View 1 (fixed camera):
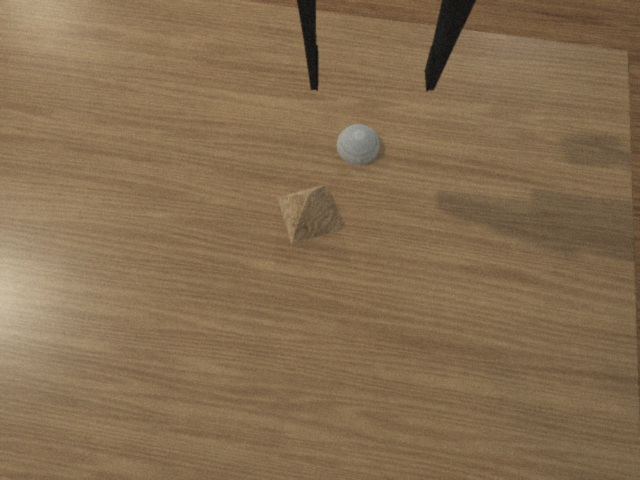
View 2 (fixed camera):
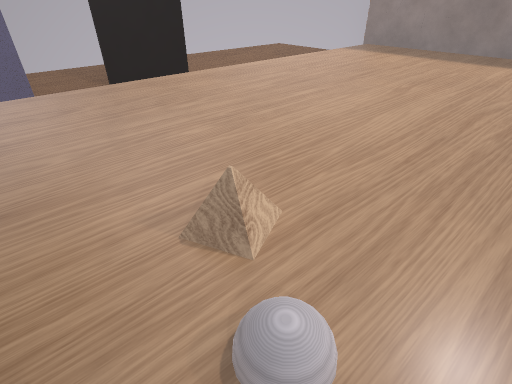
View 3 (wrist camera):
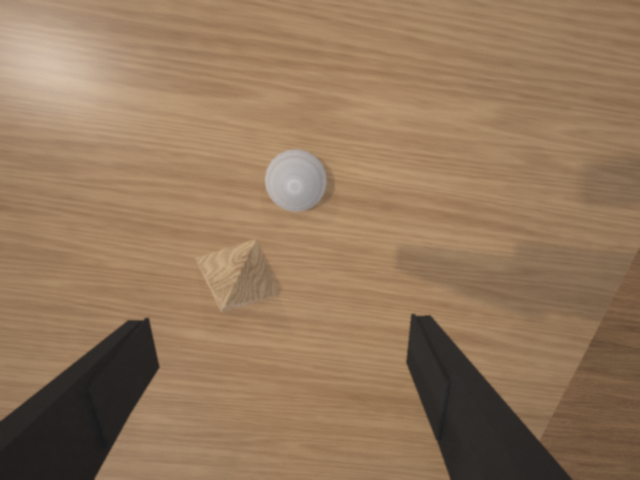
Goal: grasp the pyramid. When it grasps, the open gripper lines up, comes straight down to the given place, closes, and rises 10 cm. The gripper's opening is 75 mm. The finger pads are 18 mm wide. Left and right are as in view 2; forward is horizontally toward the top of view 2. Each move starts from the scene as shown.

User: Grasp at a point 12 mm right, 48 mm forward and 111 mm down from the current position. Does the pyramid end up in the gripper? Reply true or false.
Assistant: false

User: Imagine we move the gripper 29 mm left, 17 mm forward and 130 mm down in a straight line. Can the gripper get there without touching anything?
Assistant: No

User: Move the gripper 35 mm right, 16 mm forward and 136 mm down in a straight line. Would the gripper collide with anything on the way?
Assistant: Yes

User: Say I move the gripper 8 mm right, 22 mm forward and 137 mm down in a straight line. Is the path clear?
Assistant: No
